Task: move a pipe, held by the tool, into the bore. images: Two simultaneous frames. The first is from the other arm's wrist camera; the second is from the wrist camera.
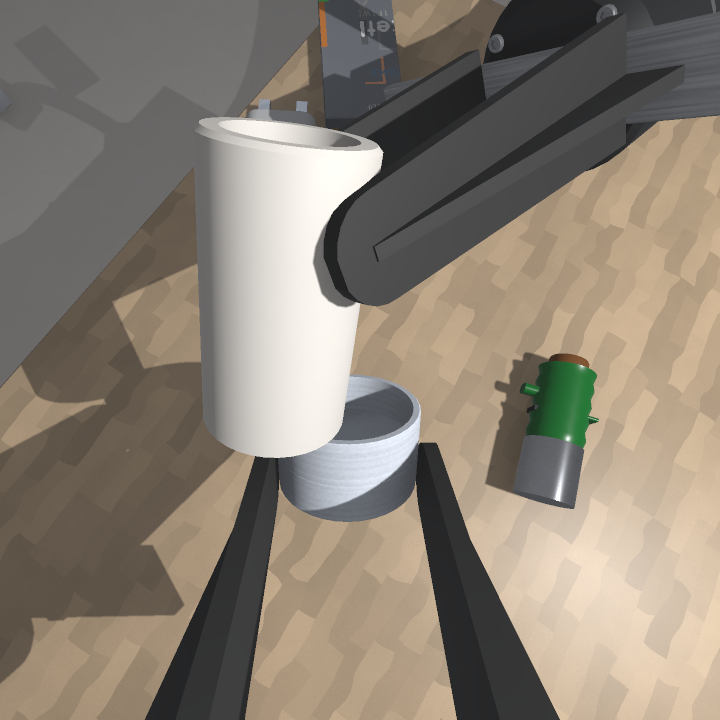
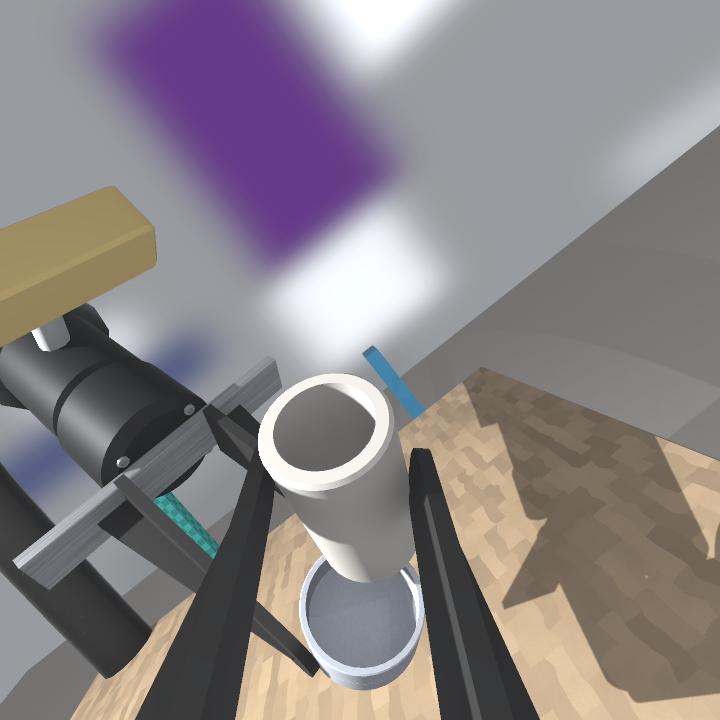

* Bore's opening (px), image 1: (348, 404)
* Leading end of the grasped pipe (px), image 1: (275, 410)
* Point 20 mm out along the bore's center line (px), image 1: (348, 338)
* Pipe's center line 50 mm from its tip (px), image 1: (286, 212)
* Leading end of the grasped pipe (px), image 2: (369, 529)
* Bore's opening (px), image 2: (362, 601)
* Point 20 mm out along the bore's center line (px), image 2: (361, 580)
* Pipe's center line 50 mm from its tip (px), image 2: (337, 454)
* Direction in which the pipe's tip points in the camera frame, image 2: [0.19, 0.66, 0.73]
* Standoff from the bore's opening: 4.7 mm
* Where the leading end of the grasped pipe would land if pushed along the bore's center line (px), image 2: (369, 535)
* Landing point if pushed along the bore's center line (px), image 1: (276, 426)

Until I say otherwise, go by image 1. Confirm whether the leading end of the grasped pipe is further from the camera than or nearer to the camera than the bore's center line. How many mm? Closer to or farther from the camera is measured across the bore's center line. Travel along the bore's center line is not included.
Nearer, 10.1 mm

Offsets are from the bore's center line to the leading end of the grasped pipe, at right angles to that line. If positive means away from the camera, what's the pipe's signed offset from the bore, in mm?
-10.1 mm

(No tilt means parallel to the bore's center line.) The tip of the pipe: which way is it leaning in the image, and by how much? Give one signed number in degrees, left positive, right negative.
6°

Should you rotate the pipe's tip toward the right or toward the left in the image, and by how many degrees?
Toward the right, 6°

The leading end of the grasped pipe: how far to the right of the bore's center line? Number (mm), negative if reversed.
-19.5

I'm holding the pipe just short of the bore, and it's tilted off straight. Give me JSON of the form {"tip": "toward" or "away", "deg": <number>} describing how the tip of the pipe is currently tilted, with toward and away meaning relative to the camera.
{"tip": "away", "deg": 8}

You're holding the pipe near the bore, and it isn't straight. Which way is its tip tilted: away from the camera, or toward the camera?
away
